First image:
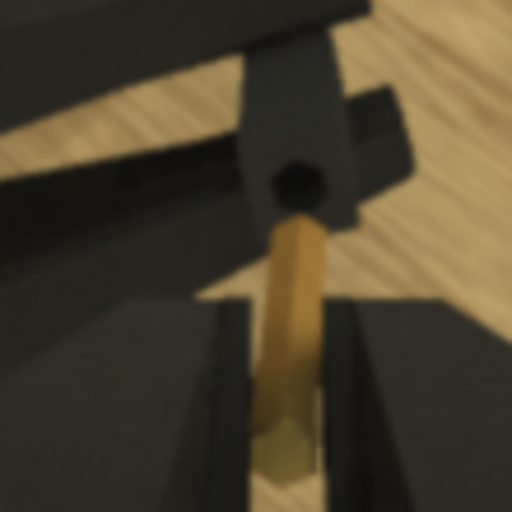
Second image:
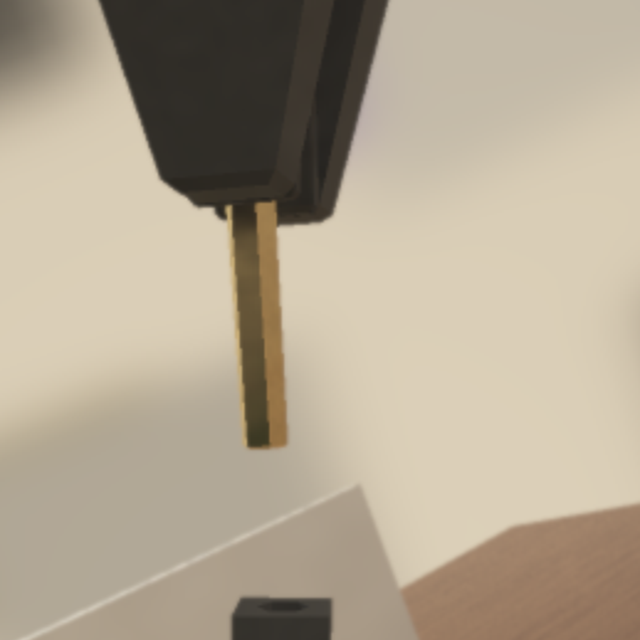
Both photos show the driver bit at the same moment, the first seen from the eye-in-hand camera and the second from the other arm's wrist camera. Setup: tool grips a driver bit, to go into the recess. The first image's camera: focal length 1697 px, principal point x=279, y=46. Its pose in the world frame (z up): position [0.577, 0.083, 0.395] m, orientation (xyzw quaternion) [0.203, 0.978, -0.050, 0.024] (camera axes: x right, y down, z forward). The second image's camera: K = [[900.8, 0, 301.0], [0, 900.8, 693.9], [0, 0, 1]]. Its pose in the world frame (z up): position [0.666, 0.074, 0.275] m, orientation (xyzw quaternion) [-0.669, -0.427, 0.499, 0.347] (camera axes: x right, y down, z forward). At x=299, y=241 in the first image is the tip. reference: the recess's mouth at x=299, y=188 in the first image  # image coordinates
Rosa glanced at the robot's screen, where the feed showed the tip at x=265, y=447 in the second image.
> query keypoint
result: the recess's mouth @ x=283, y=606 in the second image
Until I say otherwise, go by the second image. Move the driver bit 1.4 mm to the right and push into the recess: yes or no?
No. Swing the driver bit's rear end 2 degrees to the right, pivoting on its tip. Twist it 14 degrees anticlockwise, as seen from its rear end. Then make that move, and slide it straight in.
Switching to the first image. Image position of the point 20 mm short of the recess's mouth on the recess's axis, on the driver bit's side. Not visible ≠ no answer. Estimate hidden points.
x=303, y=293
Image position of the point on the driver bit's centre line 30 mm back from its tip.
x=283, y=441
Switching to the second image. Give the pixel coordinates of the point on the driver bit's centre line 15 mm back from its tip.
x=254, y=261
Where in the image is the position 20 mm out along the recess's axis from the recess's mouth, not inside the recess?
x=280, y=379
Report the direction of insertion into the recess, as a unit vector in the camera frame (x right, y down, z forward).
[0.01, 0.95, 0.31]
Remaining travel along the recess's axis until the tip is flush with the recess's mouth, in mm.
14.3 mm
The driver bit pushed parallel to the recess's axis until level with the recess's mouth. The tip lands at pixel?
x=268, y=606
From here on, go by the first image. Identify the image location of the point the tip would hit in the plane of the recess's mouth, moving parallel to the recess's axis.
x=297, y=171
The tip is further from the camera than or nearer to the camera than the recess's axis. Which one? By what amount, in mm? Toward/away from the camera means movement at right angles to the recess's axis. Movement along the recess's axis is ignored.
Nearer, 1.4 mm
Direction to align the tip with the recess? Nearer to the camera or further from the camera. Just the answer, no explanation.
Further
